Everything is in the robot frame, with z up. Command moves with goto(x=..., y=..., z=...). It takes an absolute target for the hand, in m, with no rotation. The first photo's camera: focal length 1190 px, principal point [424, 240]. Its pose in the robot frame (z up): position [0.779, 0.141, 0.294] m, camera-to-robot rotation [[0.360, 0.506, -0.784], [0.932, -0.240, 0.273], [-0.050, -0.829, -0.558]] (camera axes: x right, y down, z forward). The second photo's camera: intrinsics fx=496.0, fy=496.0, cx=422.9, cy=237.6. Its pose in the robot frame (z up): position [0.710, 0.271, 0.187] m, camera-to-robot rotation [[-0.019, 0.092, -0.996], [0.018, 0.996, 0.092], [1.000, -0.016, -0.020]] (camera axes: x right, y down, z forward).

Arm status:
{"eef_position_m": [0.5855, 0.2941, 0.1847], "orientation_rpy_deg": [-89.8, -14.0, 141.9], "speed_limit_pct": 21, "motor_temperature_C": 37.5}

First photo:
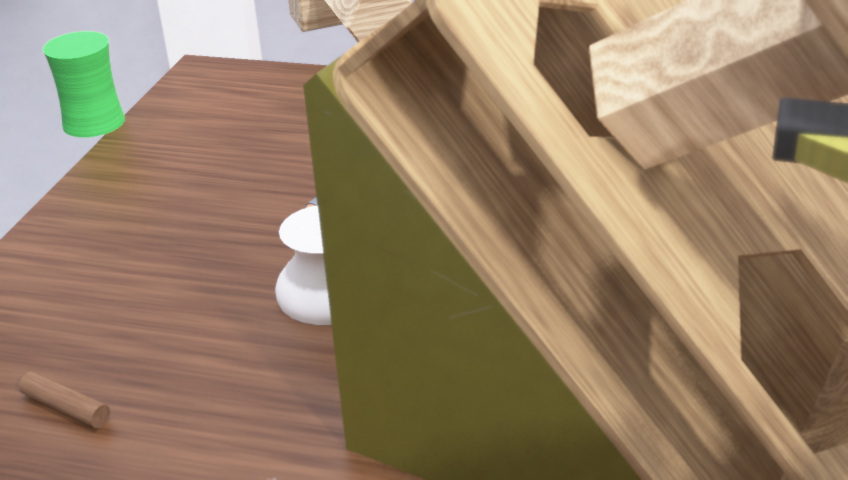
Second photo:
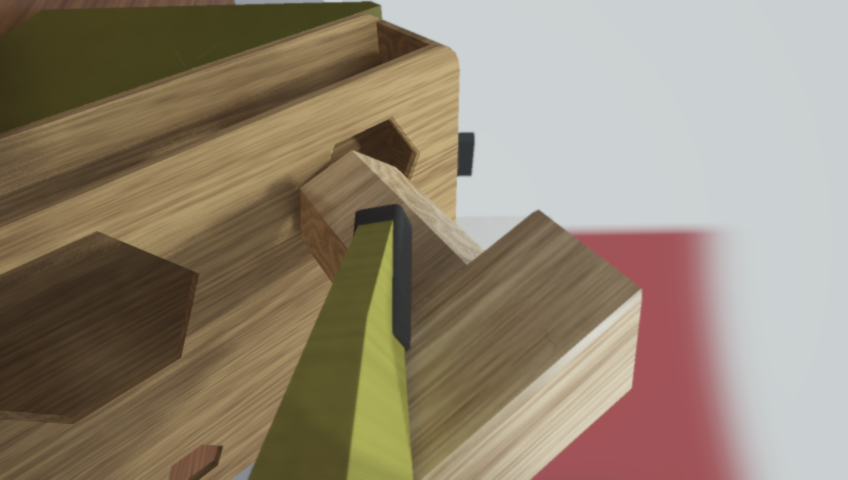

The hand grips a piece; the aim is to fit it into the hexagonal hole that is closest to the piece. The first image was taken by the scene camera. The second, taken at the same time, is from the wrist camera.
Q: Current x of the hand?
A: 0.5855 m

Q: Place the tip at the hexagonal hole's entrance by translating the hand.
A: goto(x=0.5782, y=0.2879, z=0.1912)
